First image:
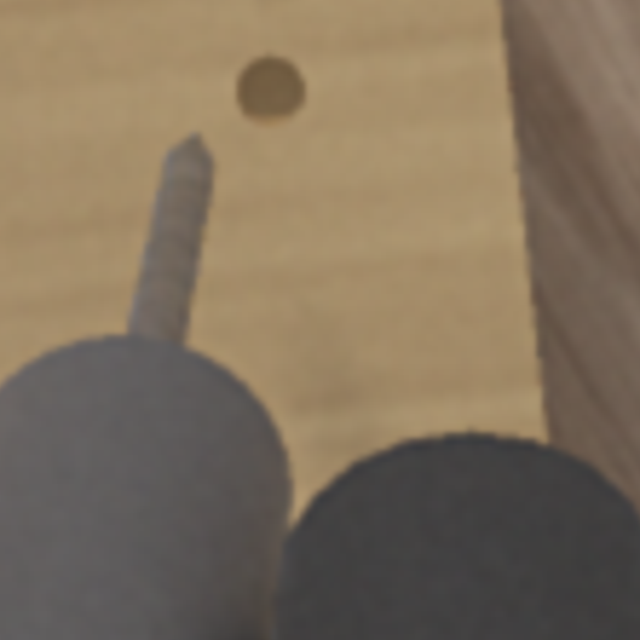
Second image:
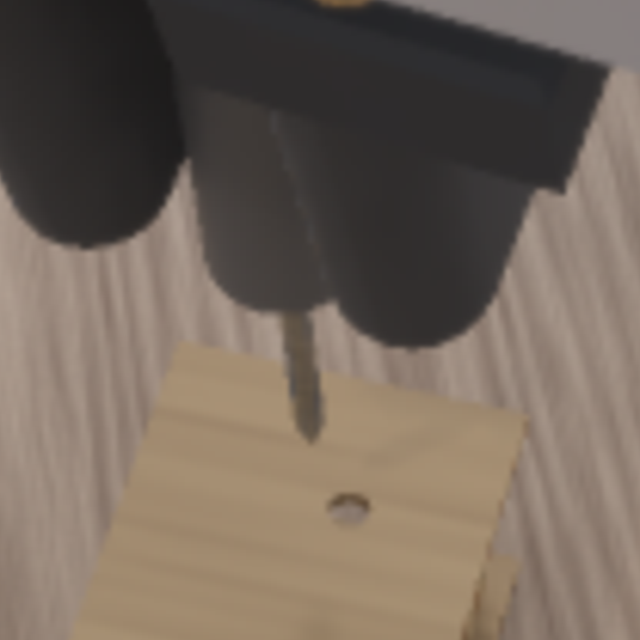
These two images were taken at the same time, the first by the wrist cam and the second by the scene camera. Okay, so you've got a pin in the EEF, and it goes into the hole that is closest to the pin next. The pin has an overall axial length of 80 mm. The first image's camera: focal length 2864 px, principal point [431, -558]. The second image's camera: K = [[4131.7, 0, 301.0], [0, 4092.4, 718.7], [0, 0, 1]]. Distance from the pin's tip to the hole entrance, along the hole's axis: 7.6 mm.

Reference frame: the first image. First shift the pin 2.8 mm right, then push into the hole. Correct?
No. Swing the pin's tail end 10° up in the image, pivoting on its tip. Then make that move, and guide it straight in.
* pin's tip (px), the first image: [195, 136]
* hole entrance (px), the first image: [270, 91]
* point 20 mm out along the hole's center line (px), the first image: [238, 201]
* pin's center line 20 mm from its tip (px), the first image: [152, 354]
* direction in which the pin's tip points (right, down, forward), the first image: [0.00, -0.15, 0.99]
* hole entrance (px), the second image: [349, 509]
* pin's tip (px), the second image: [312, 442]
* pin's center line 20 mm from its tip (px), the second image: [294, 311]
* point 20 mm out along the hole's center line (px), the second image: [349, 347]
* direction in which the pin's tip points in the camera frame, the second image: [0.06, 0.39, 0.92]
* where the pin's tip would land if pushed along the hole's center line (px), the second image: [313, 502]
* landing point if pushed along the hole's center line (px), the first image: [210, 97]
